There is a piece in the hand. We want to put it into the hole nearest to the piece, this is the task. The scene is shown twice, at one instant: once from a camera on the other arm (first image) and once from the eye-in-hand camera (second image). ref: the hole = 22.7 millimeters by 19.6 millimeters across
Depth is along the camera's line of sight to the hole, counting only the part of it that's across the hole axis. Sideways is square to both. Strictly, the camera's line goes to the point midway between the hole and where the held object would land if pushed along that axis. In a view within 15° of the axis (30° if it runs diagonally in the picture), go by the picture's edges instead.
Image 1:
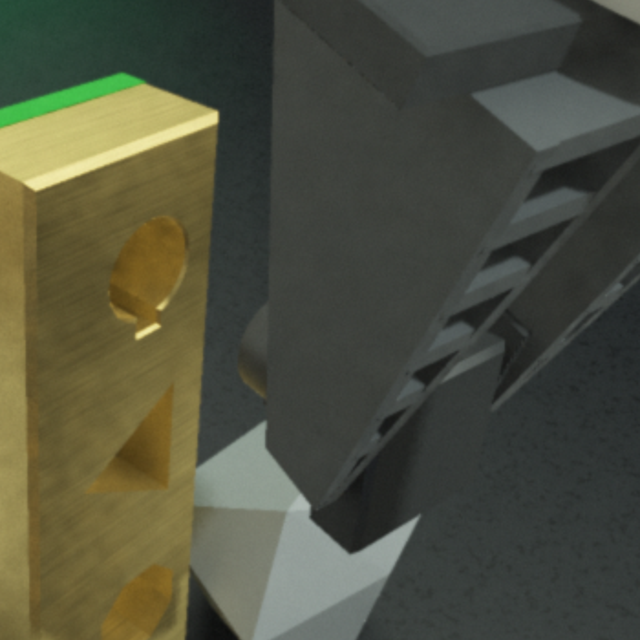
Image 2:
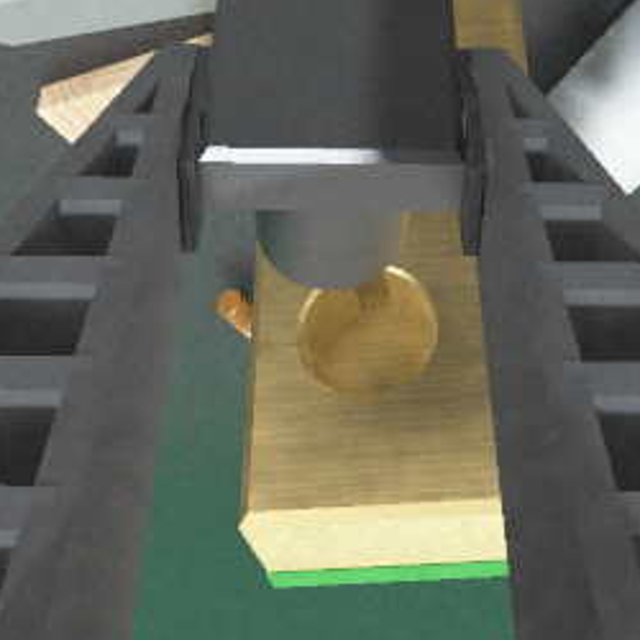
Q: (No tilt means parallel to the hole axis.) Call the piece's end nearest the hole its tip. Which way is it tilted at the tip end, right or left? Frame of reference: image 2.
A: left
